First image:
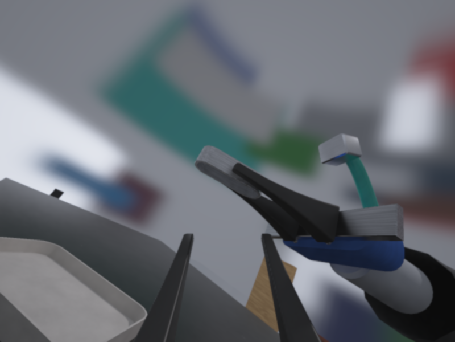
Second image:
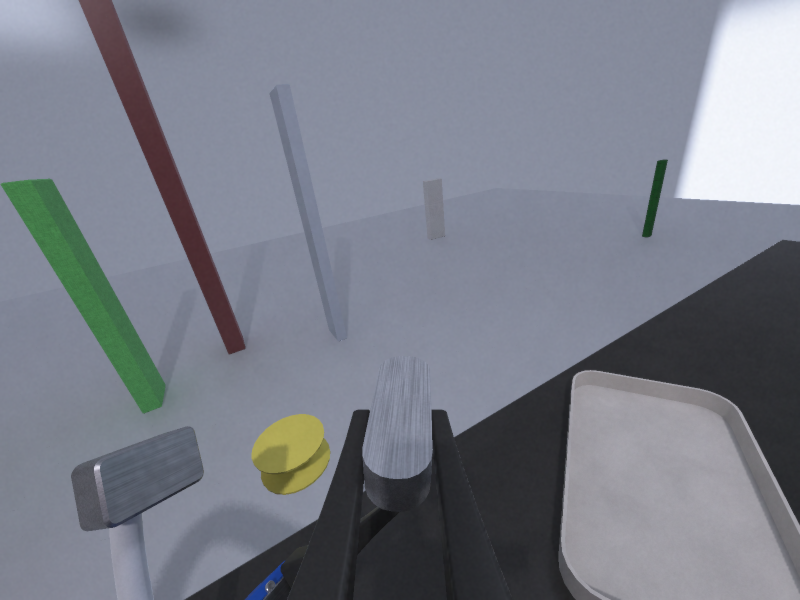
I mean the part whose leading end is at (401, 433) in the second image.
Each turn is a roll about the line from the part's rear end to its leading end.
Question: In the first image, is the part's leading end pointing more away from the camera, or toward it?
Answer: Toward

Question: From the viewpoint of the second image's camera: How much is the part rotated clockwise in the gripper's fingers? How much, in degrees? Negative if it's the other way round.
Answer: 4

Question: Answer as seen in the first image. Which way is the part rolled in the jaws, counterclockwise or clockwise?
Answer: Counterclockwise

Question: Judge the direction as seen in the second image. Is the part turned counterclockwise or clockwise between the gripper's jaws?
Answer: Clockwise
